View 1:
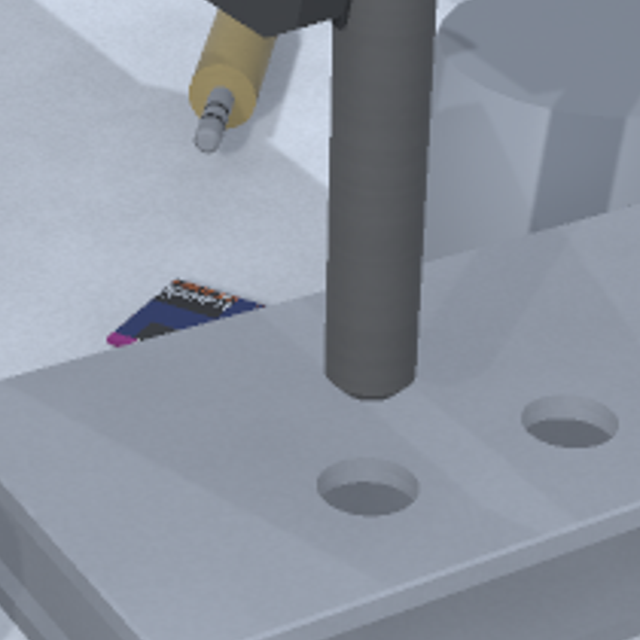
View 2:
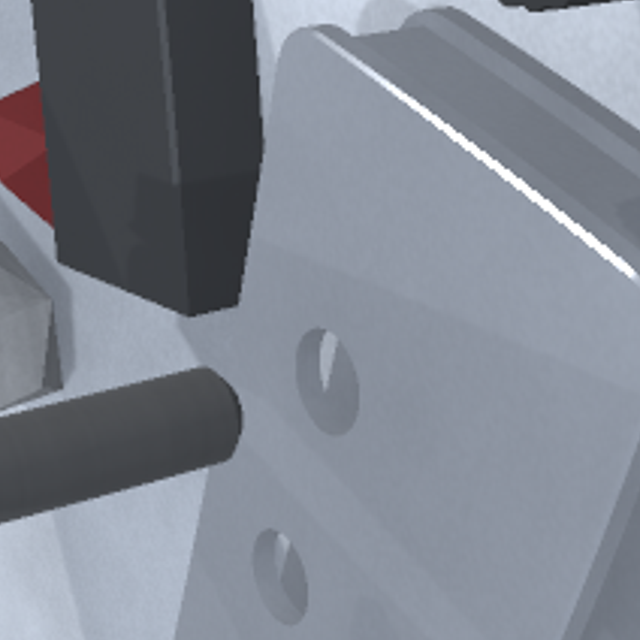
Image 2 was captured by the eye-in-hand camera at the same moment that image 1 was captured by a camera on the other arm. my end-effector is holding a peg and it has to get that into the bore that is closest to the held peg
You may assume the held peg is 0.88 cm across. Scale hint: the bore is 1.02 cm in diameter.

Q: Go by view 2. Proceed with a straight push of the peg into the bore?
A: Yes. It's lined up and straight, so push it straight in.
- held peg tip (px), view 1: (369, 385)
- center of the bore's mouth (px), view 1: (368, 486)
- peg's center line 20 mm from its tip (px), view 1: (377, 192)
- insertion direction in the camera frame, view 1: [-0.07, 0.74, 0.67]
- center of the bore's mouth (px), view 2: (326, 382)
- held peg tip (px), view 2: (226, 410)
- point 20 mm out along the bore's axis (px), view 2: (143, 432)
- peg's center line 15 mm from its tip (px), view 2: (80, 449)
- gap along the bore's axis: 11.4 mm
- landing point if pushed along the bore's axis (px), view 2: (328, 382)
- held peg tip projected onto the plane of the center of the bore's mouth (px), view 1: (365, 485)
